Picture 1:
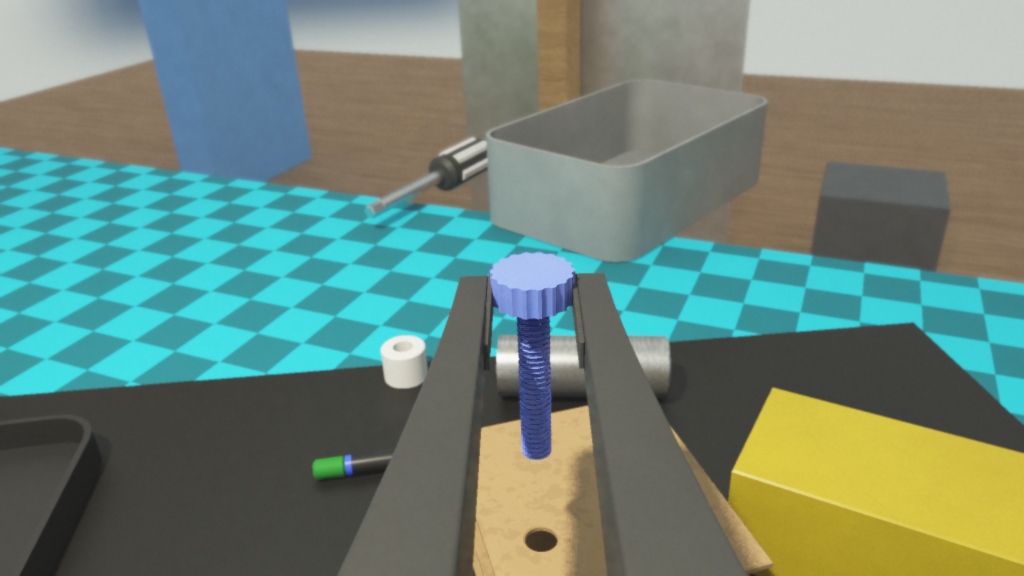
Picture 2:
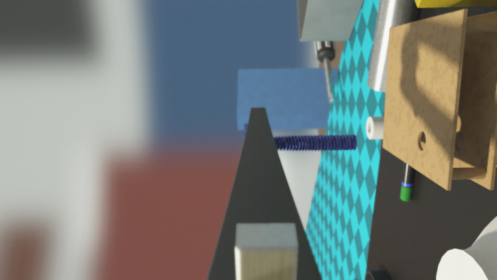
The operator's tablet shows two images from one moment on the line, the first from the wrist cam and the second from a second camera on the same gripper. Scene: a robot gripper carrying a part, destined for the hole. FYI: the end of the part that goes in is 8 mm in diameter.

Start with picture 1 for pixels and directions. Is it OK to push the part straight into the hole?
Not yet. Move the part 0.6 mm right. Then push it straight in.
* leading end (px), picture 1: (536, 450)
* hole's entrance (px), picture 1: (541, 538)
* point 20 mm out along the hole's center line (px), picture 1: (539, 482)
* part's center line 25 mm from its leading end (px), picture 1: (534, 370)
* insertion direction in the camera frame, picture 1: [0.04, 0.88, 0.47]
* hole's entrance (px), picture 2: (421, 140)
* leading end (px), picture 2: (355, 142)
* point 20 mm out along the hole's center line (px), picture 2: (378, 141)
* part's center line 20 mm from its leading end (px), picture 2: (312, 142)
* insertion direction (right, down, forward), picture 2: [1.00, -0.01, -0.02]
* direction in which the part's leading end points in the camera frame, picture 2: [1.00, -0.01, -0.02]
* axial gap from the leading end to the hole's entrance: 30.8 mm
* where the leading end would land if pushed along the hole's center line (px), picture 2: (420, 141)
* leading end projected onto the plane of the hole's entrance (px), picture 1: (539, 538)
